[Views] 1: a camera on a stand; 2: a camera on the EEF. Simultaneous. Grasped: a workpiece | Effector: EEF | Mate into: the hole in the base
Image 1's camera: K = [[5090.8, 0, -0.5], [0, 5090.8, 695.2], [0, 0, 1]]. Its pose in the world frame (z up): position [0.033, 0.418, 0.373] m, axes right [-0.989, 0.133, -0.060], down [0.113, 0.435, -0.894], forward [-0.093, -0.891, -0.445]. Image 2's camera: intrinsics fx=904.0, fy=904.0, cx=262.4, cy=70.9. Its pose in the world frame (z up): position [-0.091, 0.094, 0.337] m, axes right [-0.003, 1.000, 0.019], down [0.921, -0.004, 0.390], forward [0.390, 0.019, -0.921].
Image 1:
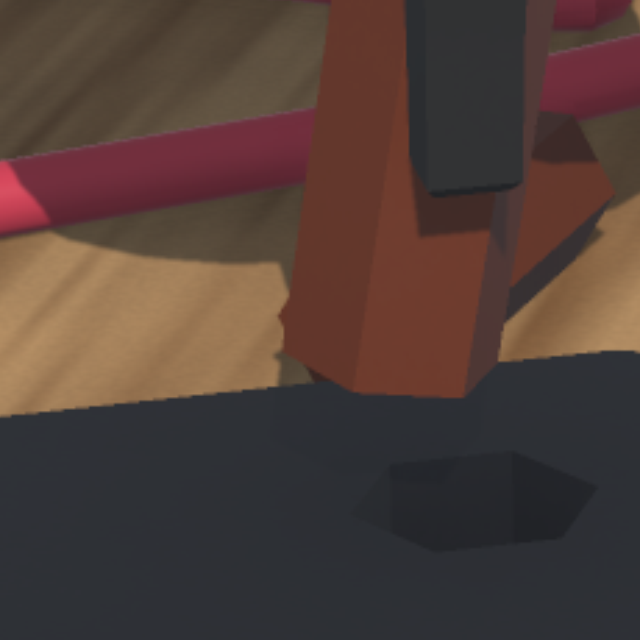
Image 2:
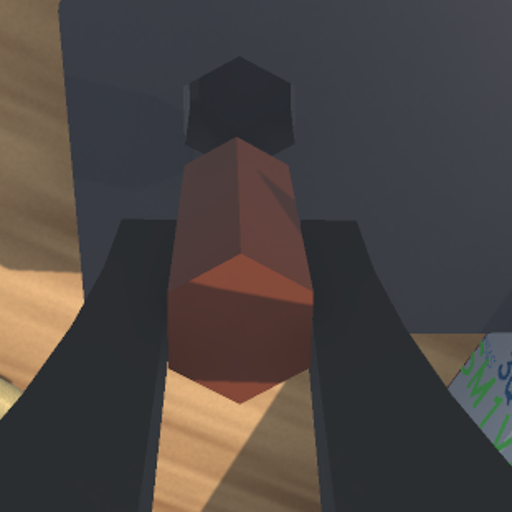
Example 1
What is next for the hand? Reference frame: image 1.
Tilt the workpiece's rear end 9.5° left, pivoting on its leading end. Shift the workpiece 5.7 mm right. Then guide it straight in.
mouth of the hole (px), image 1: [474, 500]
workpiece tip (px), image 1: [389, 357]
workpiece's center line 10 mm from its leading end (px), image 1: [410, 224]
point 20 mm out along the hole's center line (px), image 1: [469, 238]
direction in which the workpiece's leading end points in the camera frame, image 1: [-0.11, 0.89, 0.44]
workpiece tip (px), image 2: [236, 193]
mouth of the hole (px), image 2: [239, 115]
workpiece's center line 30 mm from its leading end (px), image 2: [239, 303]
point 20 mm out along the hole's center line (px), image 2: [239, 188]
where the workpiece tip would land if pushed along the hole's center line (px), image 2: [236, 151]
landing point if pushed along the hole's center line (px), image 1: [394, 506]

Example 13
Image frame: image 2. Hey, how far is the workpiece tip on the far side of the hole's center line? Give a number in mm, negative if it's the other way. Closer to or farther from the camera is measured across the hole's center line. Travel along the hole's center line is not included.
5.7

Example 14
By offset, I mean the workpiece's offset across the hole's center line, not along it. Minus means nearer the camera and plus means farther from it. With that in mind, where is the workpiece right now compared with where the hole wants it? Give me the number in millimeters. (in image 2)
+5.7 mm
